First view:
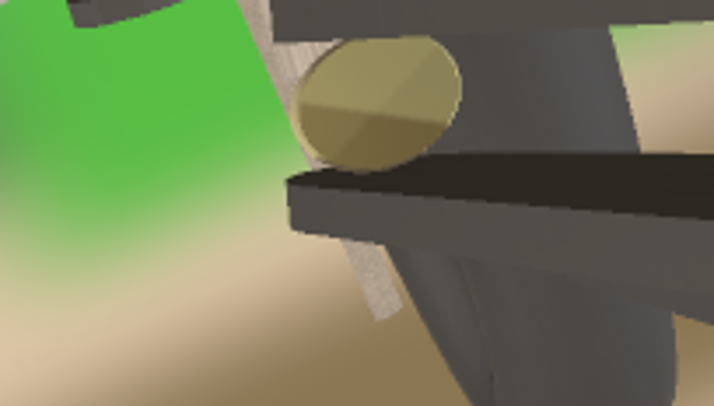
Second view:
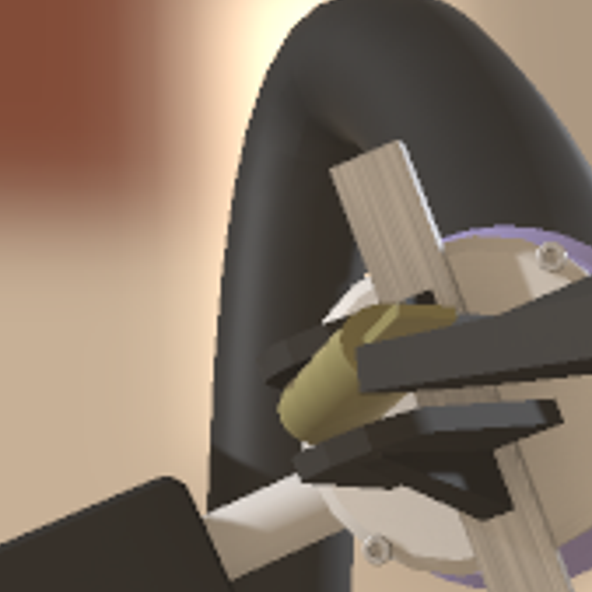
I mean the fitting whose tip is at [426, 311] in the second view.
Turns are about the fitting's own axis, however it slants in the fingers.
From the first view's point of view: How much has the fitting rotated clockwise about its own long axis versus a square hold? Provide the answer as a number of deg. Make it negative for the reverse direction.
-18
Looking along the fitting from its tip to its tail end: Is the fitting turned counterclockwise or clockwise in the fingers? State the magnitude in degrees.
18° clockwise
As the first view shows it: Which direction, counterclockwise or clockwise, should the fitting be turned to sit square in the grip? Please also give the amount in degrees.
18° clockwise
